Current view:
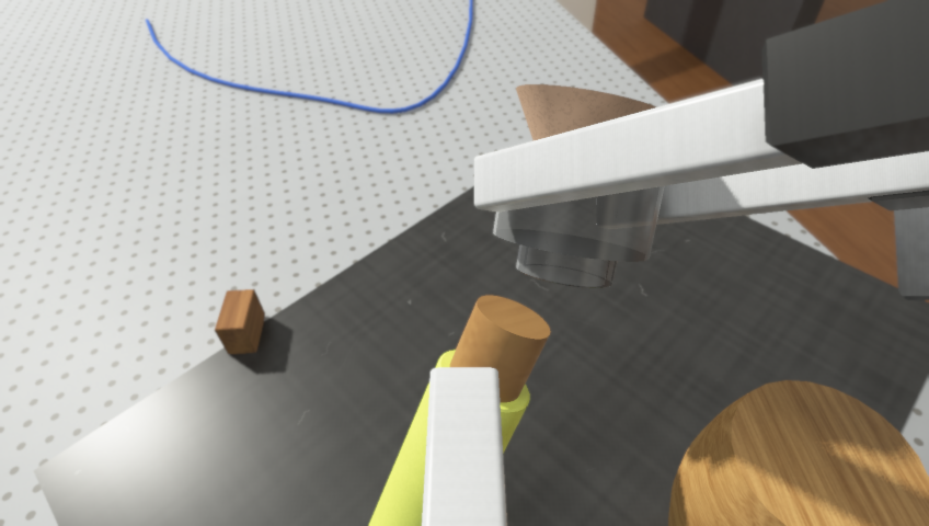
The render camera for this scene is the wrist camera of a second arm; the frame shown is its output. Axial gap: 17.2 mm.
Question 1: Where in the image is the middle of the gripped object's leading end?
[563, 275]
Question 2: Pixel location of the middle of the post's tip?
[513, 316]
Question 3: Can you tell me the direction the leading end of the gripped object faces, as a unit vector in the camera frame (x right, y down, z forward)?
[-0.14, 0.97, 0.19]
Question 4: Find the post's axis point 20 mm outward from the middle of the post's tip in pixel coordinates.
[541, 256]
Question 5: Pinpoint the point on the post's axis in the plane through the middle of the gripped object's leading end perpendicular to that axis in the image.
[537, 265]
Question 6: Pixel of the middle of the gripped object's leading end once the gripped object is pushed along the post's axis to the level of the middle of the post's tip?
[539, 325]
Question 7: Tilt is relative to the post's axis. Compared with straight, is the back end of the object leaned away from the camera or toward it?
Away from the camera
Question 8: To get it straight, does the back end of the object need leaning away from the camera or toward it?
Toward the camera
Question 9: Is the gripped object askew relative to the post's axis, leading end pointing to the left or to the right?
right
